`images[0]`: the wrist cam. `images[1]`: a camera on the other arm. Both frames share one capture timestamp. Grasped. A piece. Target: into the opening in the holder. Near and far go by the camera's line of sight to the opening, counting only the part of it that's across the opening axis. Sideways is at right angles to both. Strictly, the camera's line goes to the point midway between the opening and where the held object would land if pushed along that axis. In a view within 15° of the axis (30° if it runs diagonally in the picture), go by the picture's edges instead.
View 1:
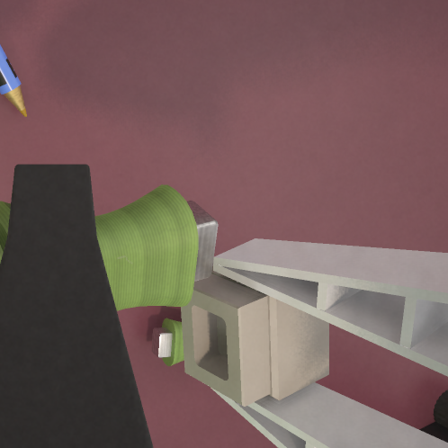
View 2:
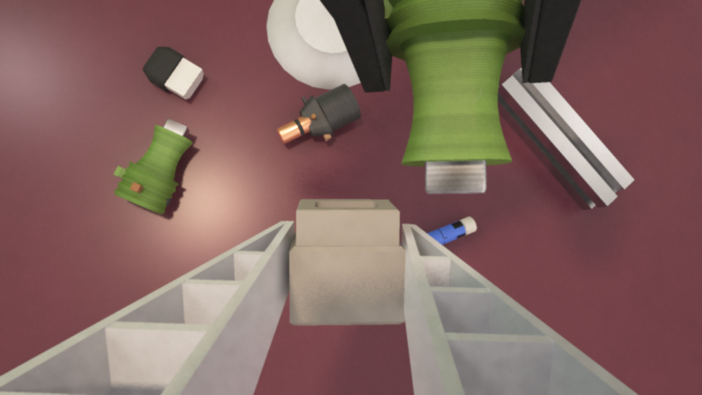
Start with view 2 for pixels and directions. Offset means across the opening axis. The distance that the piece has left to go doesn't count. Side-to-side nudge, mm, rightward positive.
-27 mm
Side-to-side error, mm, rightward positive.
27 mm
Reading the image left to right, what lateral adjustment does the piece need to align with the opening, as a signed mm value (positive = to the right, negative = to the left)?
-27 mm
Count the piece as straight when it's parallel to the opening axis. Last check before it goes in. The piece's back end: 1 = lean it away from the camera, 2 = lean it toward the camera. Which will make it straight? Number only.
2
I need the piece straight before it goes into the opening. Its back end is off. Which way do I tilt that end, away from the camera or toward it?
Toward the camera.
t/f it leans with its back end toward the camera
false
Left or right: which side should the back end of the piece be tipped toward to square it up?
Right
